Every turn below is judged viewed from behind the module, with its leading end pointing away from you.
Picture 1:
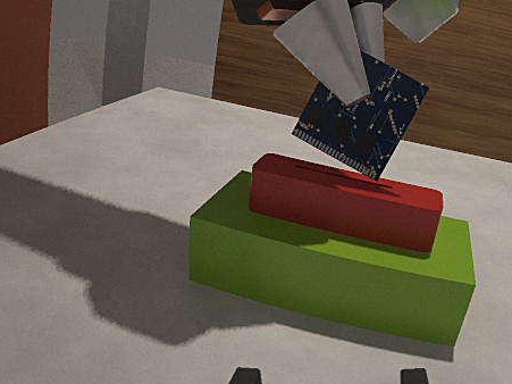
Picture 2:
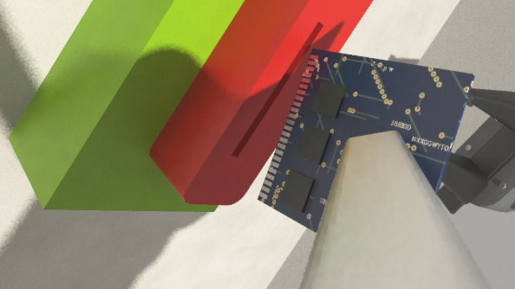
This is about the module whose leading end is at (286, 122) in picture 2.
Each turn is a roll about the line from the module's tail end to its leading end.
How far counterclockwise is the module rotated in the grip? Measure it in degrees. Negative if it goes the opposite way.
22

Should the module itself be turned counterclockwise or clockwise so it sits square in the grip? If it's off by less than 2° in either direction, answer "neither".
clockwise
